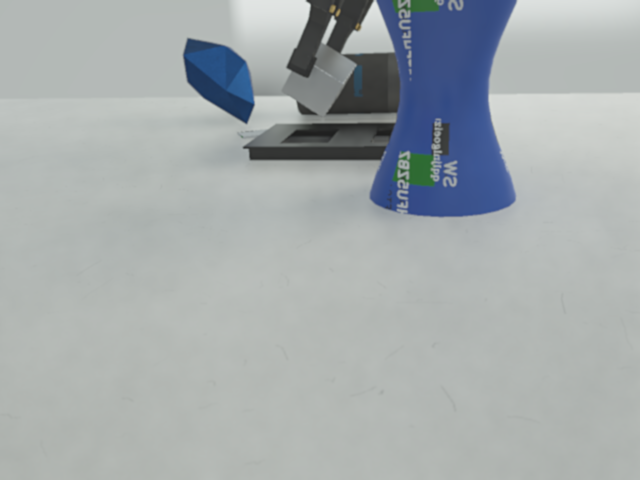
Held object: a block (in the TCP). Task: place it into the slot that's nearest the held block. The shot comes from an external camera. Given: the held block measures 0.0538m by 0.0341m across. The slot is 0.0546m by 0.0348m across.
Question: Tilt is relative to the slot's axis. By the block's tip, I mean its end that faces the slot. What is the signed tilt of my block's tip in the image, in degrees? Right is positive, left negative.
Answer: -30°

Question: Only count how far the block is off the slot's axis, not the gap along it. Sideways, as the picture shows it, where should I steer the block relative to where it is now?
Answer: Further left

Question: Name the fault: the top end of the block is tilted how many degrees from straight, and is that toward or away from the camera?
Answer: 17 degrees toward the camera

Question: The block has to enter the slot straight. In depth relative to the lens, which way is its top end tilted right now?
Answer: Toward the lens
